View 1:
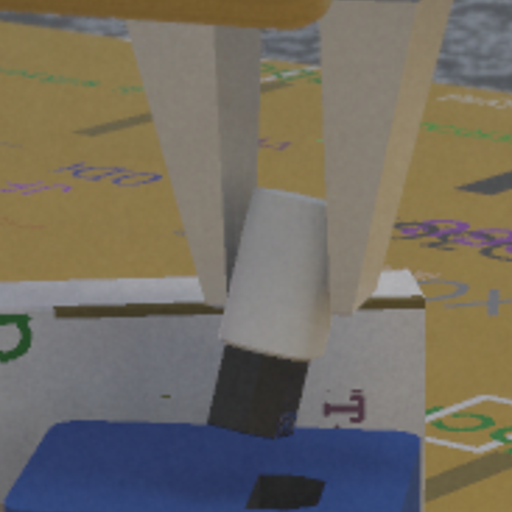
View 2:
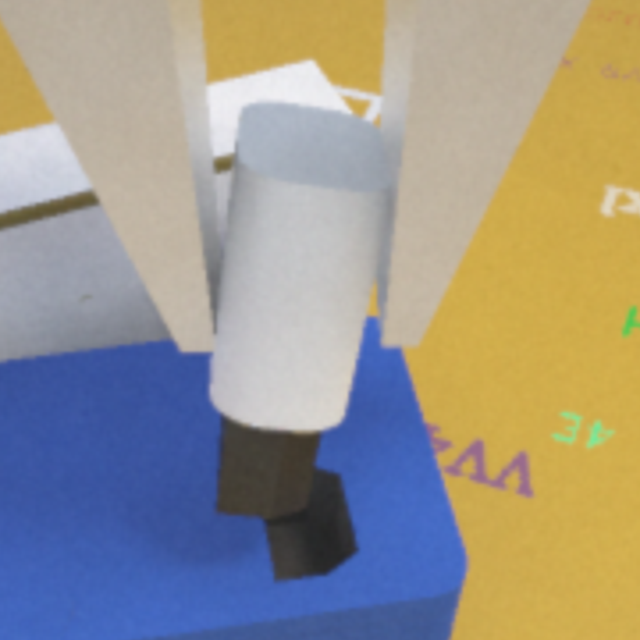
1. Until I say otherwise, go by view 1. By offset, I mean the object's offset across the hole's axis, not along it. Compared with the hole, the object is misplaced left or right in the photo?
Left

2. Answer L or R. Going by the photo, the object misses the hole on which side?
L

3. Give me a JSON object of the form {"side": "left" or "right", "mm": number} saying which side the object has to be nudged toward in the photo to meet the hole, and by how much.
{"side": "right", "mm": 5}

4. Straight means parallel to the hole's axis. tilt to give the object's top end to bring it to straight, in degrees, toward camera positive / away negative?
+10.7°

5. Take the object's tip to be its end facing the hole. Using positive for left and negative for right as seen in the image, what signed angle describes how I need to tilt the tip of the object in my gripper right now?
-13.2°
